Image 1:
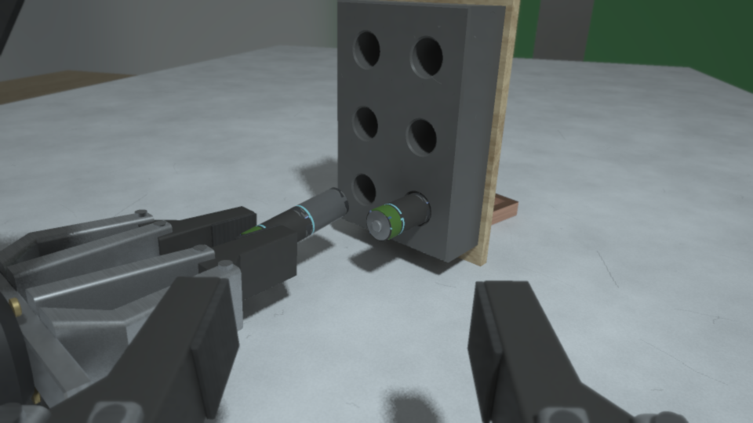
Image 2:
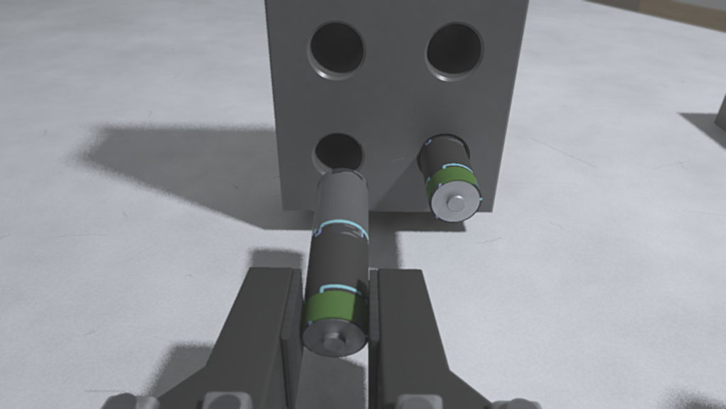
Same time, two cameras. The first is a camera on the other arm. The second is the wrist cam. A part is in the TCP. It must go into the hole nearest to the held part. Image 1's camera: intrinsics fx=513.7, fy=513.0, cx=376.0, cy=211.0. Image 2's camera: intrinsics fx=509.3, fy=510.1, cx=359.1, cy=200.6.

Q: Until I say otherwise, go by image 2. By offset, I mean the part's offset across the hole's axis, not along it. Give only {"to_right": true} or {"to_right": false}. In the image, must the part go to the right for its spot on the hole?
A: {"to_right": false}
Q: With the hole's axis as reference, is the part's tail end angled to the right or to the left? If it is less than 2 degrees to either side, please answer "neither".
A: neither
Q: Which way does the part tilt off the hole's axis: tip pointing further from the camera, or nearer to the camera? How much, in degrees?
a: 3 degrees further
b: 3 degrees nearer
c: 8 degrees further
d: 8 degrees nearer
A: d
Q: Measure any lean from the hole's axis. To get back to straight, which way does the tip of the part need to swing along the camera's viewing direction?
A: Away from the camera
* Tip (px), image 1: [338, 201]
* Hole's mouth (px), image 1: [363, 189]
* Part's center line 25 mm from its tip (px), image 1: [297, 223]
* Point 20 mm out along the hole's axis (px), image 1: [333, 200]
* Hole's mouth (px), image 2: [338, 156]
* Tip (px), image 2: [342, 187]
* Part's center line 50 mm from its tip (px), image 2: [333, 339]
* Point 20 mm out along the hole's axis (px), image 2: [335, 189]
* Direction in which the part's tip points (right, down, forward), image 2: [0.01, -0.64, 0.77]
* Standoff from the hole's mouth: 19 mm
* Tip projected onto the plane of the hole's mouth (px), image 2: [345, 156]
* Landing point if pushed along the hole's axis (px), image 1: [366, 191]
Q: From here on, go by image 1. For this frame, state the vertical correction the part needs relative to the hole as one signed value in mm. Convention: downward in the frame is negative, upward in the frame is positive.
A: +1 mm
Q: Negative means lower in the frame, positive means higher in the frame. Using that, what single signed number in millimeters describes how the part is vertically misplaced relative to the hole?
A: -1 mm
